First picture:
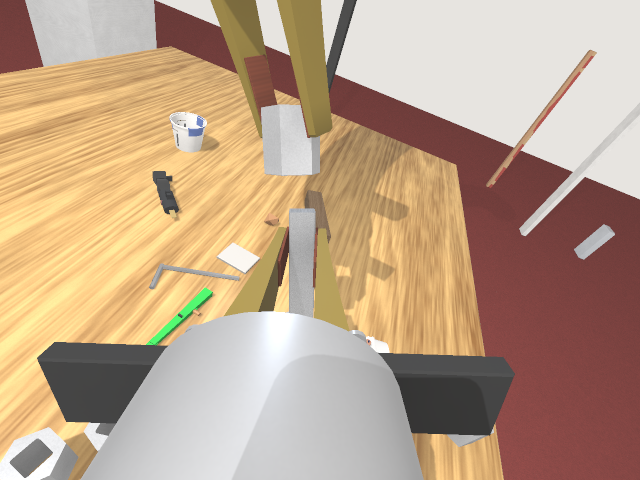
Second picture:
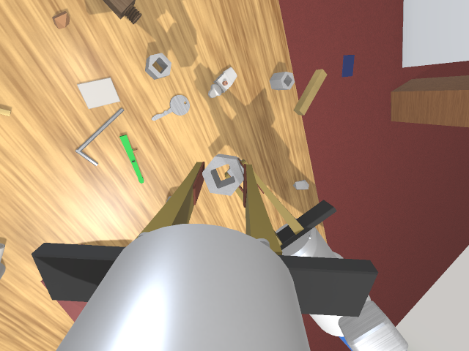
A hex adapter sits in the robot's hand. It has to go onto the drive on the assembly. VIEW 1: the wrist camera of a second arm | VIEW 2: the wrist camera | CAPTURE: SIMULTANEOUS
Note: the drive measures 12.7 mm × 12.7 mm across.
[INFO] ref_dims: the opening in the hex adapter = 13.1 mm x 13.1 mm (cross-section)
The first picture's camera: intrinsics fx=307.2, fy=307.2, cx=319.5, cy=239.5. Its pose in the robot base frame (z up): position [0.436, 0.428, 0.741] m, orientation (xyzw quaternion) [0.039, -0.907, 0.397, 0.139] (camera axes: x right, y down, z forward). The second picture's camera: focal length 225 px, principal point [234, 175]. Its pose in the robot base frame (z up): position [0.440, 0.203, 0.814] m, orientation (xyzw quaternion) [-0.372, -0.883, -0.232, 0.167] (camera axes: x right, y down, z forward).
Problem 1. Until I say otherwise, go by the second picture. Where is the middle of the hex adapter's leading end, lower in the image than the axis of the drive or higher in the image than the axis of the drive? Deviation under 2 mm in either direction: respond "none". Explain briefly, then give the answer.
Leading end at [225, 170], drive at [237, 172]
Gap along the axis ≈ 17.4 mm
Pushed straight on, it lands at [226, 168]
Its miss has a component of 3.7 px toward the top of the picture
Scale that way ≈ 1.15 px/mm
Offset = 3.7 / 1.15 = 3.2 mm
Answer: higher

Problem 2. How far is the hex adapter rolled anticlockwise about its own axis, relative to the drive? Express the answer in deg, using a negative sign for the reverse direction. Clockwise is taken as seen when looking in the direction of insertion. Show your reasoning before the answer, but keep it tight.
Across its leading end, its midline runs from [211, 175] to [239, 164]
Matched to the drive, that would run from [213, 180] to [237, 160]
So it's rolled about 19° clockwise
Answer: -19

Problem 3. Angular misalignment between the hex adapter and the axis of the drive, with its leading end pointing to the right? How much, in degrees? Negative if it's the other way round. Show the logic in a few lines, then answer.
Leading end at [225, 170]
30 mm back along its center line: [223, 176]
If it were straight, that would be at [222, 173]
The difference has a component of 0.1 px to the right
At about 1.52 px/mm, that's 0.1 / 1.52 = 0.1 mm
Its tail end leans asin(0.1 / 30) = 0° that way
Answer: 0
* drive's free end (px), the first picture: [302, 210]
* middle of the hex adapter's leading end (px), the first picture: [292, 173]
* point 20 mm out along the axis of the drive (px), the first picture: [302, 168]
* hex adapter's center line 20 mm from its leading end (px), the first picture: [291, 131]
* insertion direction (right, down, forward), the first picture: [-0.02, 0.97, 0.25]
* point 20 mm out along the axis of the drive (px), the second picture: [237, 174]
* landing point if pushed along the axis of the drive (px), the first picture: [292, 207]
